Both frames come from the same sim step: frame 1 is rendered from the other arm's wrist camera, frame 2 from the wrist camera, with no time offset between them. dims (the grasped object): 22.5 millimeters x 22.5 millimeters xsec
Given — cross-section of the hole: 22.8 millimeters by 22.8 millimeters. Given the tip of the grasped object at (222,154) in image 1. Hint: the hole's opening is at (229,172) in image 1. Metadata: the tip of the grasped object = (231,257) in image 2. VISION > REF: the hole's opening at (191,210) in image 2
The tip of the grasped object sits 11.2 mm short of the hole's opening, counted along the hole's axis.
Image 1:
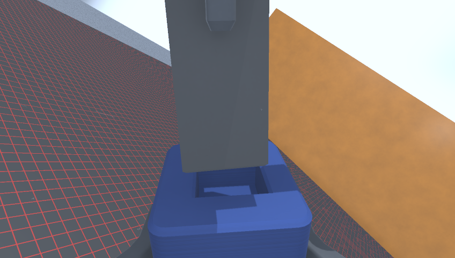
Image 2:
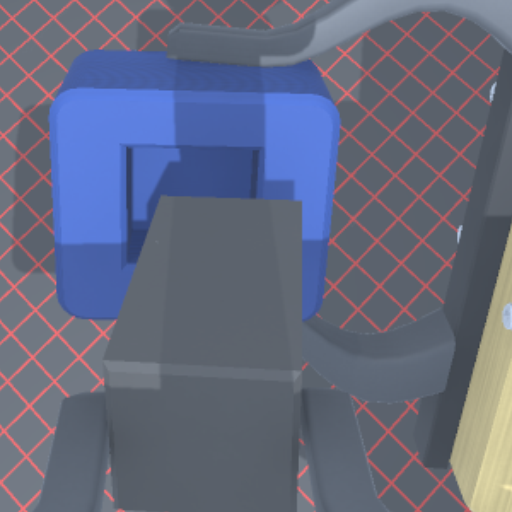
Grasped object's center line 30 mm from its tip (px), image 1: (216,50)
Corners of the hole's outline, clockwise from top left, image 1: (197,157), (256,154), (269,191), (194,195)
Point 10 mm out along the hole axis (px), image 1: (229,146)
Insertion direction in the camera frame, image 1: [0.01, 0.91, 0.41]
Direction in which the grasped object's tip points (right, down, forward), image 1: [0.04, 0.95, 0.31]
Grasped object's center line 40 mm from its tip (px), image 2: (205,426)
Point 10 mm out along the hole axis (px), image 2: (190,238)
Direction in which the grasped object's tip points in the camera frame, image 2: [0.10, -0.40, 0.91]
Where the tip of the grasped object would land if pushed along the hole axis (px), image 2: (229,225)
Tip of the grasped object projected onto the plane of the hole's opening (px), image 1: (222,184)

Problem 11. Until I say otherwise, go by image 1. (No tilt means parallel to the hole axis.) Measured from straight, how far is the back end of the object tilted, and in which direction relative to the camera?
7°, away from the camera

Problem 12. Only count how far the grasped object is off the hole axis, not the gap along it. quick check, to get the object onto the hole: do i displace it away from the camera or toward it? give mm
away from the camera, 6.9 mm

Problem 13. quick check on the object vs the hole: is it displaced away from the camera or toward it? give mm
toward the camera, 6.9 mm

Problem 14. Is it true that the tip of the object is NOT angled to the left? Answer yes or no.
yes

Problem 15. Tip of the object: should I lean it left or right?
Left.

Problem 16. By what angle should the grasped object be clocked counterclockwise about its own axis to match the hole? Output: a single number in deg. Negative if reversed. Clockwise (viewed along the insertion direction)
-2

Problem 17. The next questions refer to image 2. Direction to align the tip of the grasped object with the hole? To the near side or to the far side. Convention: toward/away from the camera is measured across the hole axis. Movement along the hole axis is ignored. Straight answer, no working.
Near side

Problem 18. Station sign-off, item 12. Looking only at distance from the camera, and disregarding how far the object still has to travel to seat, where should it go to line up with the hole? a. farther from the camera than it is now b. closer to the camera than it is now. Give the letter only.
b
